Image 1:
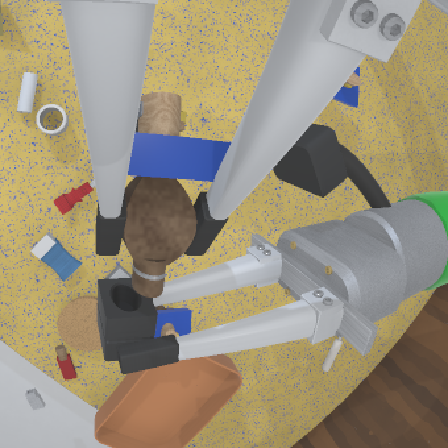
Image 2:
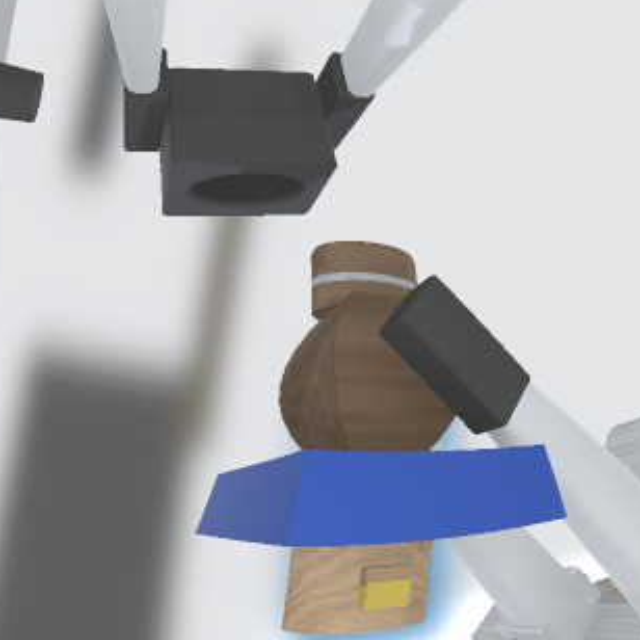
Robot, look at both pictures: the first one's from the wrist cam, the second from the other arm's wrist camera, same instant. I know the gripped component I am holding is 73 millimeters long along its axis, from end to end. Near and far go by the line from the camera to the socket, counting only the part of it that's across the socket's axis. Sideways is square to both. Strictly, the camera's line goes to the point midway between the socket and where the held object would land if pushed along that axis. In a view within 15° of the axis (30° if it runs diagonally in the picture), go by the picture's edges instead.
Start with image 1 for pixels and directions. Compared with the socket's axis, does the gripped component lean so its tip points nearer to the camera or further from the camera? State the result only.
nearer
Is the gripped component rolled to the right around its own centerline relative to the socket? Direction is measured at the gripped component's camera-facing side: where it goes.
no
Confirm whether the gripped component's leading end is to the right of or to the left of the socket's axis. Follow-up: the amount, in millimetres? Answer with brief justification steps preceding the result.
Tip at (146, 287), socket at (125, 295)
Gap along the axis ≈ 17.8 mm
Pushed straight in, it lands at (143, 323)
Its miss has a component of 19.9 px to the right
Scale that way ≈ 2.22 px/mm
Offset = 19.9 / 2.22 = 9.0 mm
=> 9.0 mm right
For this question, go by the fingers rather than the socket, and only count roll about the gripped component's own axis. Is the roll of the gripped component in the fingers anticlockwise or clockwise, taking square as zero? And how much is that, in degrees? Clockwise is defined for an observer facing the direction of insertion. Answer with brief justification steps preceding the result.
Across its tip, its midline runs from (132, 286) to (160, 287)
Square in the fingers, that would run from (132, 286) to (160, 287)
So it's rolled about 0°
=> 0°
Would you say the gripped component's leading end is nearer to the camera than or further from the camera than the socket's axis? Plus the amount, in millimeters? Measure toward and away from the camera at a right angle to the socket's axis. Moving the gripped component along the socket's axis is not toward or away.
21.3 mm nearer
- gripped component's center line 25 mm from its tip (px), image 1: (152, 224)
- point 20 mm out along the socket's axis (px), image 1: (127, 258)
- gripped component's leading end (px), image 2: (364, 256)
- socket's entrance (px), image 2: (247, 191)
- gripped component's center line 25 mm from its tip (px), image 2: (369, 372)
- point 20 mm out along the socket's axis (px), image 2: (258, 277)
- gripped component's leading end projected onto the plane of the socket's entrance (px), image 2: (347, 182)
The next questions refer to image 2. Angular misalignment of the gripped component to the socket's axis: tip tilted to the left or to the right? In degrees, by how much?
7° right
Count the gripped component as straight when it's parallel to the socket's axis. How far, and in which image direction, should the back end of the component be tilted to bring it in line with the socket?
7° to the right
